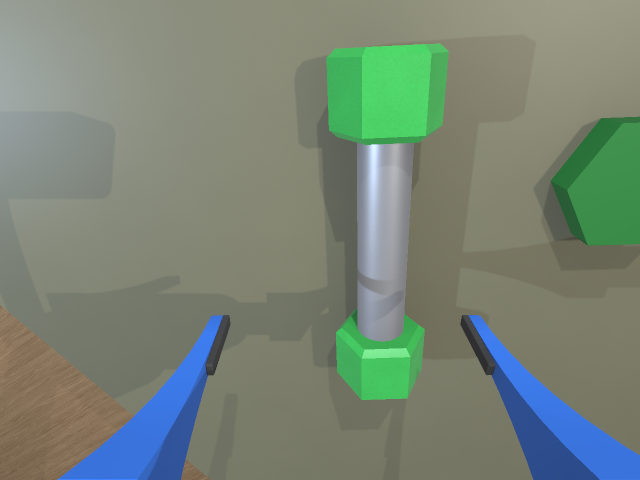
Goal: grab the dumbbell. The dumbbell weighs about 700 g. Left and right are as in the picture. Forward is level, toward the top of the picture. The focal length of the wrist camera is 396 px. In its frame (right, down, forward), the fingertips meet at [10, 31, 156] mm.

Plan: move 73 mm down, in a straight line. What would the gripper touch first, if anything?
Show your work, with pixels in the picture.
Path of the gripper's tip: [345, 319] to [337, 239]
Height above the table: 63 mm to -10 mm
After 64 mm, a finger hits the table at [423, 250].
Answer: The table

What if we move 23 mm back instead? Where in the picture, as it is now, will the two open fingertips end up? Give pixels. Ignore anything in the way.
[235, 364] and [452, 364]

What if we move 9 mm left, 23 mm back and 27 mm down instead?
[228, 323] and [417, 323]
